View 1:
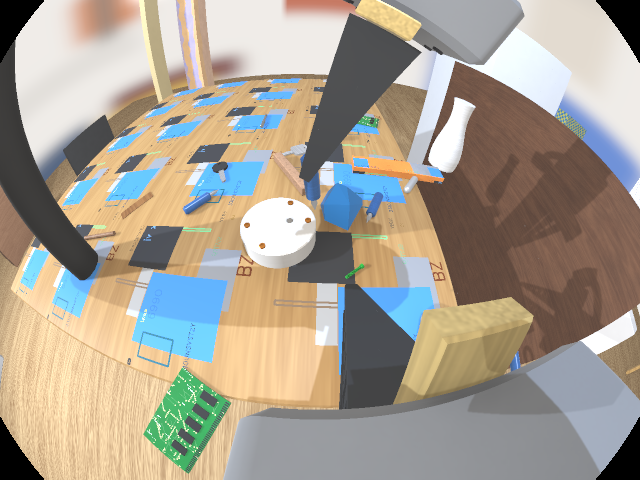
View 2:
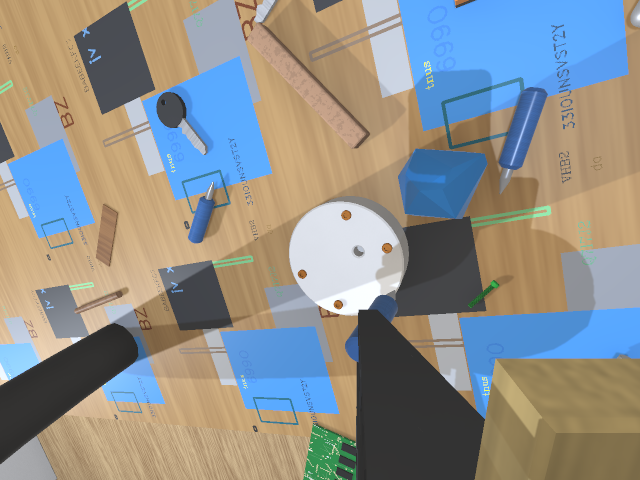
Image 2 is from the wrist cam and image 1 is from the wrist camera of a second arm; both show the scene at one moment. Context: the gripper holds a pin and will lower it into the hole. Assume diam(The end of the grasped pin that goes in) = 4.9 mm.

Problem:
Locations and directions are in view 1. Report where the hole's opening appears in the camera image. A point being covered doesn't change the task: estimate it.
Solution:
(289, 219)
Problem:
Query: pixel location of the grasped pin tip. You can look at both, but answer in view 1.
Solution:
(315, 209)
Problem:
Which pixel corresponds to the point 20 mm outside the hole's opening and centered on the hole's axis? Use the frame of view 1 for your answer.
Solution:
(288, 204)
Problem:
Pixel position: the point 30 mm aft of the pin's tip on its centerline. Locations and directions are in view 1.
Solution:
(311, 181)
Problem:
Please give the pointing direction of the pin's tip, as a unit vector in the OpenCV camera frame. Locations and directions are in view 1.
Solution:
[0.07, 0.58, 0.81]
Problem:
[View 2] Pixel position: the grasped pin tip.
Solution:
(394, 290)
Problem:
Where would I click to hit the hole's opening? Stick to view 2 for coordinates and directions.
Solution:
(358, 251)
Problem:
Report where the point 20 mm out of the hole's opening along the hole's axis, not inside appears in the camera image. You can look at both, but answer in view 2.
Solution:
(348, 262)
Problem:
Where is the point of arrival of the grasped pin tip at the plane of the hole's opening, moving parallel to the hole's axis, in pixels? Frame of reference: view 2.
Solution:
(403, 269)
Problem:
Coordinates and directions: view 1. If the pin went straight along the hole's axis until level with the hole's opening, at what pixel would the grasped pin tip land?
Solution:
(314, 232)
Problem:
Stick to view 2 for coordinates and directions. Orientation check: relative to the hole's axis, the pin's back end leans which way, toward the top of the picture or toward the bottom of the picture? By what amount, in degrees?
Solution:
Down, 4 deg
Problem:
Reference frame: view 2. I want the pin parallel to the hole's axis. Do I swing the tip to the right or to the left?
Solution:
Left
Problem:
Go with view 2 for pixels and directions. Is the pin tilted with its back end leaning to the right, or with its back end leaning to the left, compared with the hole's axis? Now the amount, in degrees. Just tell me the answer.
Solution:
Left, 6 deg
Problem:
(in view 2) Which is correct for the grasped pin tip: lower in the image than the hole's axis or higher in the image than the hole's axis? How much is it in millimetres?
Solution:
Lower, 7.7 mm
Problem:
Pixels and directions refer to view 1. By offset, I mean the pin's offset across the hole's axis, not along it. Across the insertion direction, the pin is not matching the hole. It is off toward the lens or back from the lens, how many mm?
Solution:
Toward the lens, 16.8 mm.
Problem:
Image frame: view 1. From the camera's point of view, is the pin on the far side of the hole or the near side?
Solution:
The near side
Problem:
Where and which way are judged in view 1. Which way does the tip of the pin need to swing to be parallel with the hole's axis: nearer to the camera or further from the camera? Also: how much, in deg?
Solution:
Nearer, 2 deg
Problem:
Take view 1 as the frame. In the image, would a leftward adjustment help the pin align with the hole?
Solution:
Yes
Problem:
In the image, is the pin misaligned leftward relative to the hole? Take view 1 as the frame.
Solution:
No
